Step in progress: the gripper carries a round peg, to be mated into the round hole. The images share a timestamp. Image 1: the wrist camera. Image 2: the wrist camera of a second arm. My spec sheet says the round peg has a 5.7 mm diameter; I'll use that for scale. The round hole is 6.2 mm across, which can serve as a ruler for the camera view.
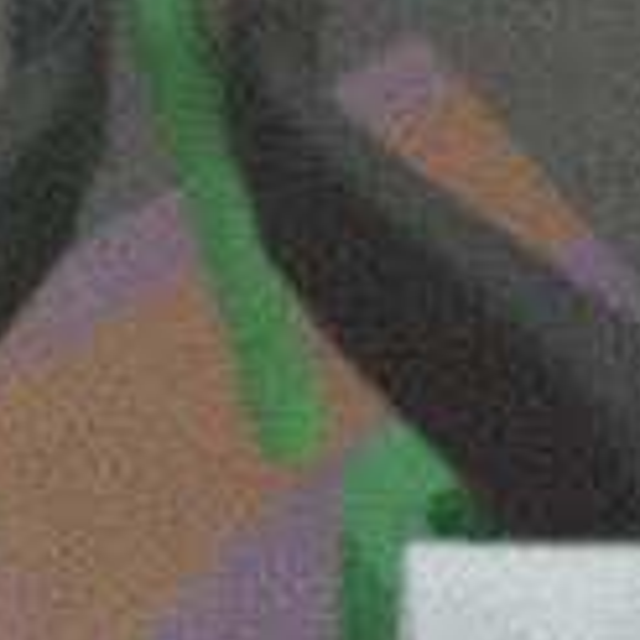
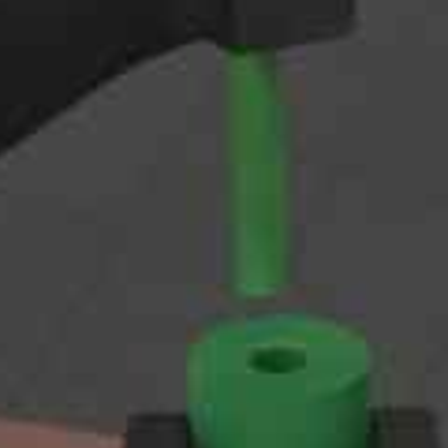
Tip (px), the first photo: (295, 437)
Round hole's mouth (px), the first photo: (467, 509)
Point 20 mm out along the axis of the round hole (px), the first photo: (485, 302)
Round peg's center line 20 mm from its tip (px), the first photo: (228, 216)
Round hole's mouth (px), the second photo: (279, 355)
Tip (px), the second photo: (263, 291)
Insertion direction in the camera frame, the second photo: [0.02, 0.93, 0.38]
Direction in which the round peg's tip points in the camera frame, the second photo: [0.04, 1.00, 0.08]
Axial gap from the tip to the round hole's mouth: 0.0010 m
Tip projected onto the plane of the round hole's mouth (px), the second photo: (263, 299)
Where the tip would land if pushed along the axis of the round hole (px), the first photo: (295, 446)

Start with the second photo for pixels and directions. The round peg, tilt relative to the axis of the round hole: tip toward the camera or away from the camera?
Toward

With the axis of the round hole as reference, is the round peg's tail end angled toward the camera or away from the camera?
Away

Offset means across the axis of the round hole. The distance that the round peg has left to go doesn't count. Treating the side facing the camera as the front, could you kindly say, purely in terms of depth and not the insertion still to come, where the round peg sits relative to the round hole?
Behind it

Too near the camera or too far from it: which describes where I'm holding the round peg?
Too far from it.

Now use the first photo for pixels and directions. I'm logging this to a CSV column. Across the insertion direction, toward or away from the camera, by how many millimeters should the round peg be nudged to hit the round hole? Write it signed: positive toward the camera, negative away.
3.7
